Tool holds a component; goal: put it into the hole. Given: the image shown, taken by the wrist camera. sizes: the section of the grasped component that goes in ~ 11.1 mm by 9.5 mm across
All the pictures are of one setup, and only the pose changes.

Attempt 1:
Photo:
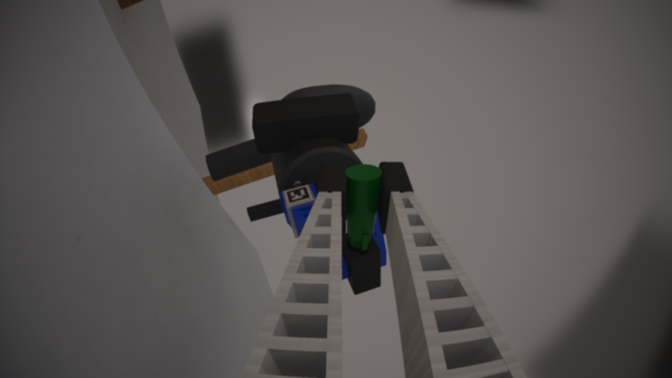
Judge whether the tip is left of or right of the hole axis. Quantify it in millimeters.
Right, 0.4 mm
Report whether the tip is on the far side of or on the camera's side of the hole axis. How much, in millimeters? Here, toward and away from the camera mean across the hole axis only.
Camera's side, 0.4 mm
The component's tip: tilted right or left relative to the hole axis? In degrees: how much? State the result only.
Left, 6°
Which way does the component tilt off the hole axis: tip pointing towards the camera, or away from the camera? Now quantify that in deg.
Towards, 1°
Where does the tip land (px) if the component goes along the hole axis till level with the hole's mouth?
[359, 243]

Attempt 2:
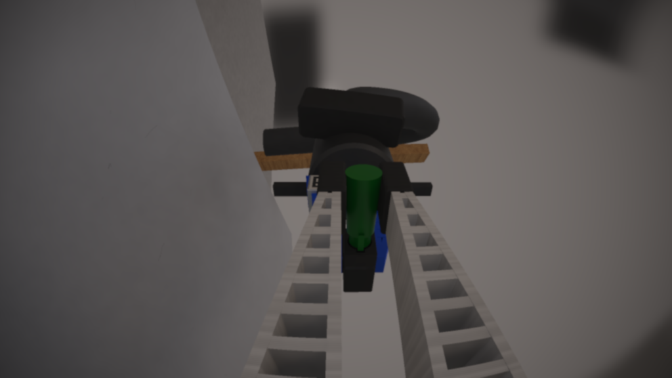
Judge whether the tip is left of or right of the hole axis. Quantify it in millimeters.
0.0 mm
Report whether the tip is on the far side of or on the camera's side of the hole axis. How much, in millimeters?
0.0 mm
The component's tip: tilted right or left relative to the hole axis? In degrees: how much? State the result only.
0°
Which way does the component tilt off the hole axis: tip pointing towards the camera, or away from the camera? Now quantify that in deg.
0°
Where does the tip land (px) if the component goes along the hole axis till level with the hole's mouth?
[359, 241]

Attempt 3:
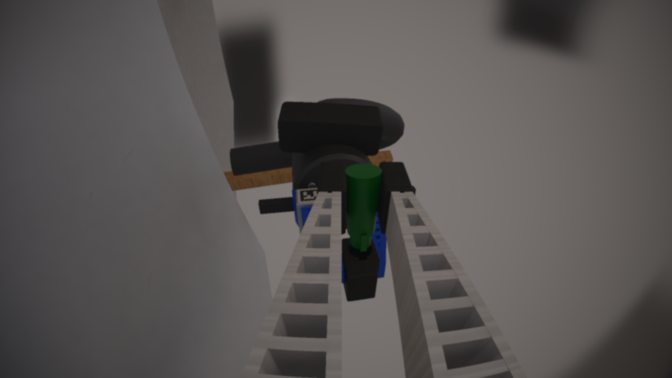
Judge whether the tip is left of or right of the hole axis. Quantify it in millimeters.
0.0 mm
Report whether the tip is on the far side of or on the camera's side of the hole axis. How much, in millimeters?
Far side, 0.1 mm
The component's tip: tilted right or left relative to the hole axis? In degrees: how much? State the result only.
0°
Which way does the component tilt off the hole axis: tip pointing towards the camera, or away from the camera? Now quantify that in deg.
0°
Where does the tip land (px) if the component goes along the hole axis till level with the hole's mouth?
[360, 248]

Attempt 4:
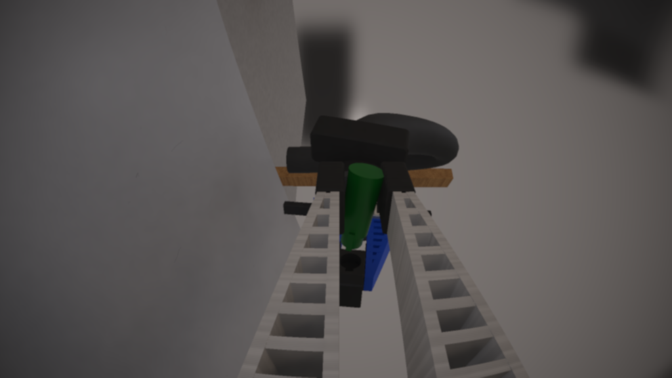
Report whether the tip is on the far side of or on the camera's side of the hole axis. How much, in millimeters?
Camera's side, 5.8 mm
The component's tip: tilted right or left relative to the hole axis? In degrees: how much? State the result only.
Left, 8°
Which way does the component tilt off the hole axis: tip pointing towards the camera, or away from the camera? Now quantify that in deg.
0°
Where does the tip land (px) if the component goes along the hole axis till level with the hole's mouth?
[350, 269]
